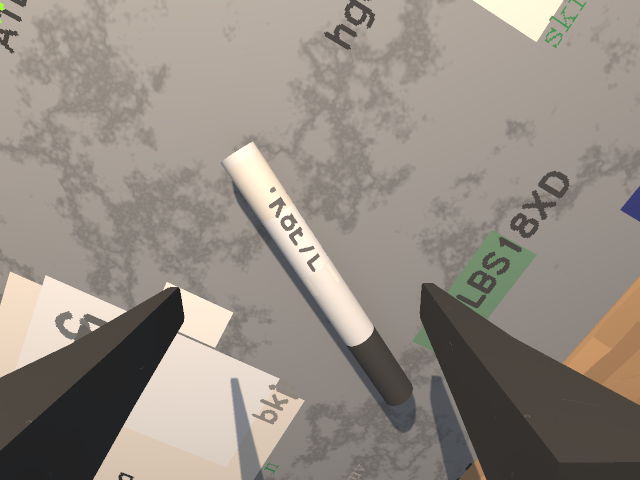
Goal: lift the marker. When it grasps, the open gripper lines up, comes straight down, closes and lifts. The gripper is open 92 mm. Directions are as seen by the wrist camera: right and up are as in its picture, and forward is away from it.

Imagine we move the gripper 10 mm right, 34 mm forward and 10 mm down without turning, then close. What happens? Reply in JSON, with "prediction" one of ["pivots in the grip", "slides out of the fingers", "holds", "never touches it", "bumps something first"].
{"prediction": "holds"}
